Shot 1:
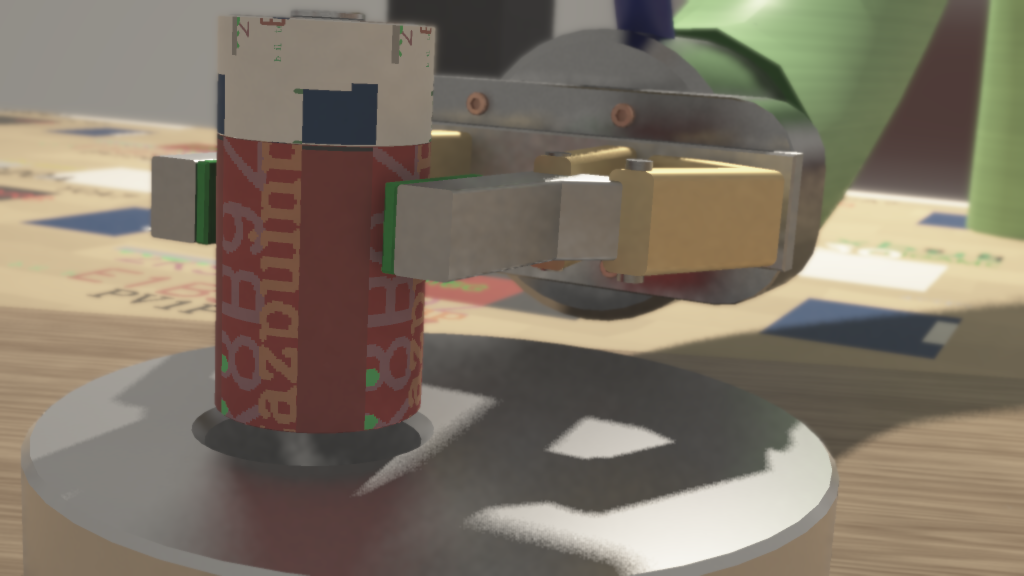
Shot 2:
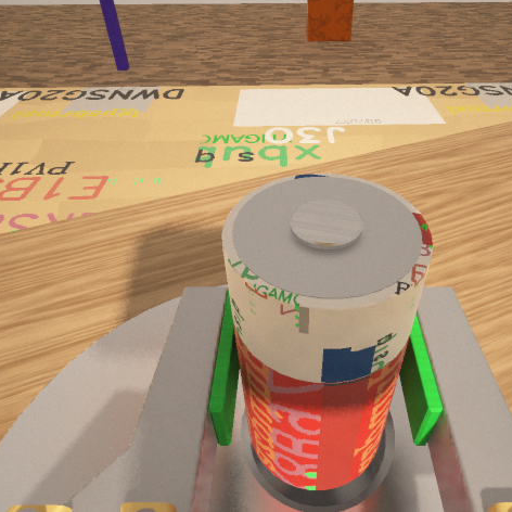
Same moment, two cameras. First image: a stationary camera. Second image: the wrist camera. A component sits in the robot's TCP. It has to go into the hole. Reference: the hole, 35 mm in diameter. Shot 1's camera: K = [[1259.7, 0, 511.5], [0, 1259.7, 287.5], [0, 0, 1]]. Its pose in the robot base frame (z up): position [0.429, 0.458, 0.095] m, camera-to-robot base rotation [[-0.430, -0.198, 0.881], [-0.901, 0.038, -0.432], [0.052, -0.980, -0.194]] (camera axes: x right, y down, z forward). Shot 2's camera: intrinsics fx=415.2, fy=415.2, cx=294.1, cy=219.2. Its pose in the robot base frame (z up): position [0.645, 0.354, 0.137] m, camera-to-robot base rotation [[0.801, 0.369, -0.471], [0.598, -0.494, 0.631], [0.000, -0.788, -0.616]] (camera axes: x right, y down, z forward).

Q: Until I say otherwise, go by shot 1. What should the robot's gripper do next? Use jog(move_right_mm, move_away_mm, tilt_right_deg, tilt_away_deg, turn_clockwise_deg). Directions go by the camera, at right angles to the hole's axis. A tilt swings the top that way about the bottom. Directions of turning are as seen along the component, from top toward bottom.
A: jog(-0.6, 0.6, 0, 0, 0)
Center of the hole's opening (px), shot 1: (314, 425)
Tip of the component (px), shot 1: (318, 403)
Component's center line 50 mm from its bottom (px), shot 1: (326, 92)
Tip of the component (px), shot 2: (314, 416)
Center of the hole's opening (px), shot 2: (317, 424)
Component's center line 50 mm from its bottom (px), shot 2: (323, 275)
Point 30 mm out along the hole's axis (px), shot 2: (322, 355)
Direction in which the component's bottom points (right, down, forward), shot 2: [0.00, 0.79, 0.62]
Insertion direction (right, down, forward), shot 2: [0.00, 0.79, 0.62]
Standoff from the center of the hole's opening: 4.0 mm
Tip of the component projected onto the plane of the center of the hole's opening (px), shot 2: (314, 424)
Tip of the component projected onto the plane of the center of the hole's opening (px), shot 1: (318, 426)
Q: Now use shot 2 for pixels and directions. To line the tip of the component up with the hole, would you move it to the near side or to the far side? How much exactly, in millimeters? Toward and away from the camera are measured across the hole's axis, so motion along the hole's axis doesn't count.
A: 0.0 mm
